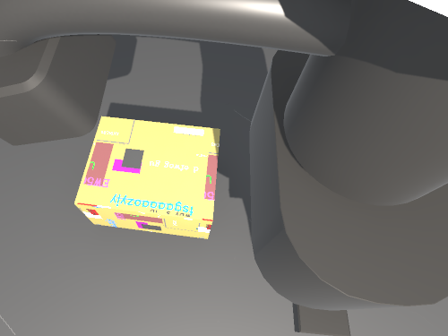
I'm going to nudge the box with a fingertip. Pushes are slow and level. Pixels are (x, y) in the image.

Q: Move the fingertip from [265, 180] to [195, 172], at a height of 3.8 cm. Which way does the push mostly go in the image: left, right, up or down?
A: left

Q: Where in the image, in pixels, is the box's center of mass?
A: [155, 178]

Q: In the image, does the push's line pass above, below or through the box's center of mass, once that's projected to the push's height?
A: Through it

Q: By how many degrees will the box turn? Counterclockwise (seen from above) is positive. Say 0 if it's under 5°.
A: 0
